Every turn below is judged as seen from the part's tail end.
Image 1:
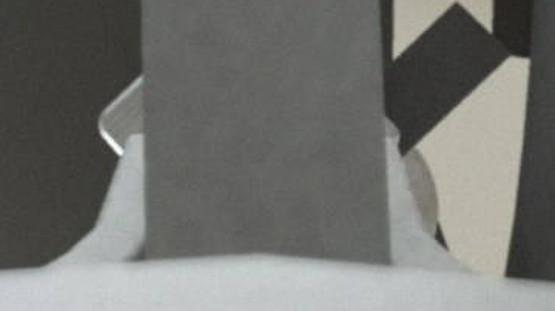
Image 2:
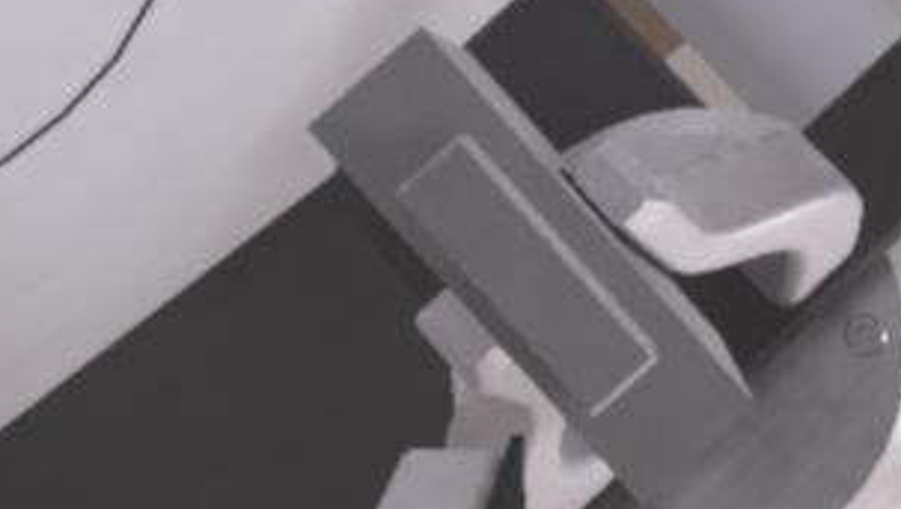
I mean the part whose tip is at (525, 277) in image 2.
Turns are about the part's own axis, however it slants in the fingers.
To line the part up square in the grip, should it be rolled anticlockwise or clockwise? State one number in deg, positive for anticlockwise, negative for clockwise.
-2

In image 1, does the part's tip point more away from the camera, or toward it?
Away
